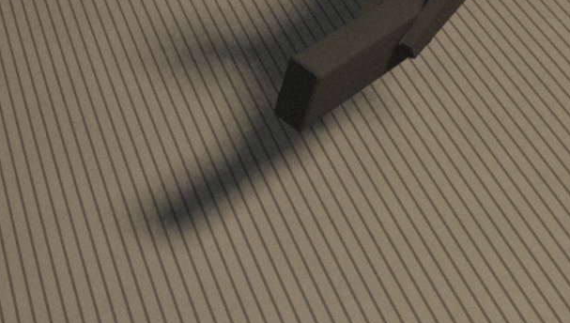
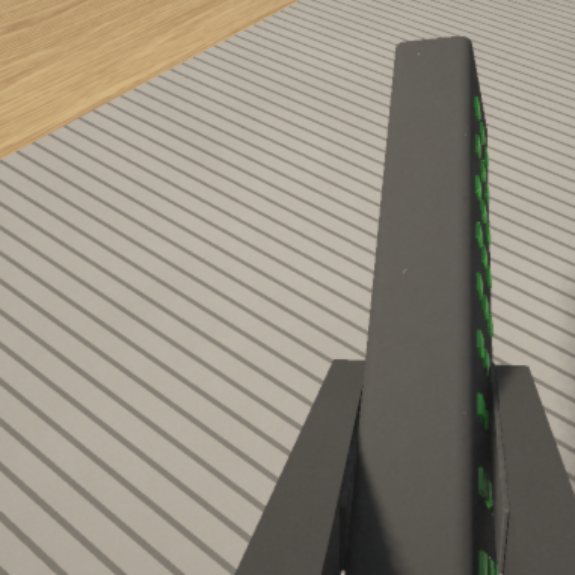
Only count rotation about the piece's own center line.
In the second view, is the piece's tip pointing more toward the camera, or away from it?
away
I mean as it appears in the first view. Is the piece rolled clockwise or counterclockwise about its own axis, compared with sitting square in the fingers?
clockwise
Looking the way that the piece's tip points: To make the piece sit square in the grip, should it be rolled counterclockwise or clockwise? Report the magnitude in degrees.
clockwise, 11.1°
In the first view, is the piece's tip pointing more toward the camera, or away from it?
toward
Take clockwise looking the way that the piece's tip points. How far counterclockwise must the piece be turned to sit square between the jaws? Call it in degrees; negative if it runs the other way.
-11.1
